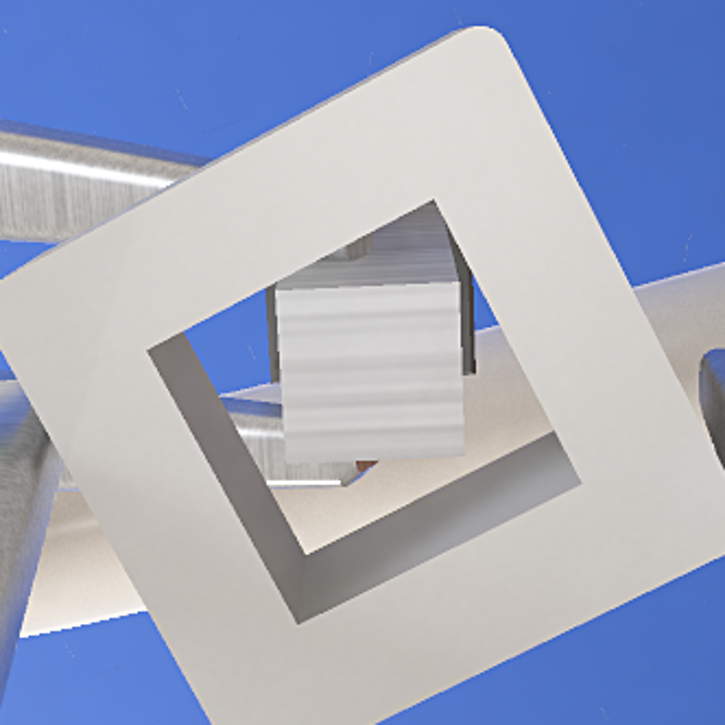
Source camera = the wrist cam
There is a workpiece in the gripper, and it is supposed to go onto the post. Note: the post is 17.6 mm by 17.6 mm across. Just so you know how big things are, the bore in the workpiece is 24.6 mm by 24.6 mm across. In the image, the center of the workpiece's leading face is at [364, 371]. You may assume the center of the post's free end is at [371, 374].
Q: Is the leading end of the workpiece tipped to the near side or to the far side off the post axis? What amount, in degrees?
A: Far side, 6°
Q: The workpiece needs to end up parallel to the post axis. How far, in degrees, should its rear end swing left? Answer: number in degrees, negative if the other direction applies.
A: 0
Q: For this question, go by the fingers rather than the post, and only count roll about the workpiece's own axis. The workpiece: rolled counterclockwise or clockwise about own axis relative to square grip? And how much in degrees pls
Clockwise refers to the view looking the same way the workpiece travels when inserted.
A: Counterclockwise, 25°
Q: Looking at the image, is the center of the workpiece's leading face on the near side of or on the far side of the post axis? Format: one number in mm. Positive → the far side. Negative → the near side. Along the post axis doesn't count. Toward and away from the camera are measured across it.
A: -5
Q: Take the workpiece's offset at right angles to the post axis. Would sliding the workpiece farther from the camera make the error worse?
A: No
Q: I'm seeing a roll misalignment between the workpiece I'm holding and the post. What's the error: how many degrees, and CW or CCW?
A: 25° CCW
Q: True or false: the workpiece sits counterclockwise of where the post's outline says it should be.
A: True.
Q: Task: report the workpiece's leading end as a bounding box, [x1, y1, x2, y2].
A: [19, 18, 710, 697]
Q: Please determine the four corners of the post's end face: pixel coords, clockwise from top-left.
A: [275, 290], [459, 281], [464, 456], [285, 464]
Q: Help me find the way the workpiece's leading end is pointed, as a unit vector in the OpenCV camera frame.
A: [0.06, -0.18, 0.98]
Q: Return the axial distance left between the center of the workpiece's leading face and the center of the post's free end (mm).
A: 17 mm
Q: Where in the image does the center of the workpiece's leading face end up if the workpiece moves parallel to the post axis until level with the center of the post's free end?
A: [363, 321]
